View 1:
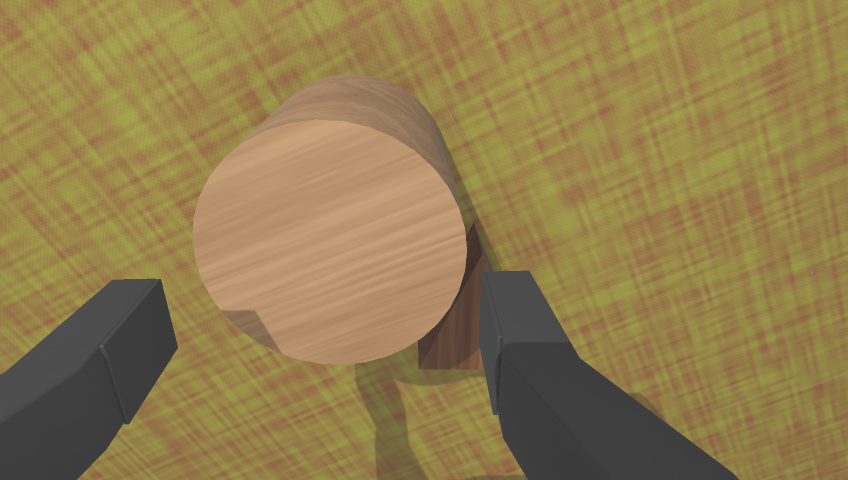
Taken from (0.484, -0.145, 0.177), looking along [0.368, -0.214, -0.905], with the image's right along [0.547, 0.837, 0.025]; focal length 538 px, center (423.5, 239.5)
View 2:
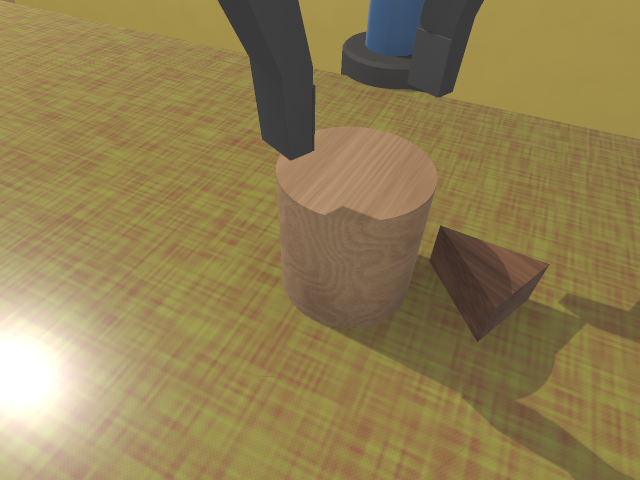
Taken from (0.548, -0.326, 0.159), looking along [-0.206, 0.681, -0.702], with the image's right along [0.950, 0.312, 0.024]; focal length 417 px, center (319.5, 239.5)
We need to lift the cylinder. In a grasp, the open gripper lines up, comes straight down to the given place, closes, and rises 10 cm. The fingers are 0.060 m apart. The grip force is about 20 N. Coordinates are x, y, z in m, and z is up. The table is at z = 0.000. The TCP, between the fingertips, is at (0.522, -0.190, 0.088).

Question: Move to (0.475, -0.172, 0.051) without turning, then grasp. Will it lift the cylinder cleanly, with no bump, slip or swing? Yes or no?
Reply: No
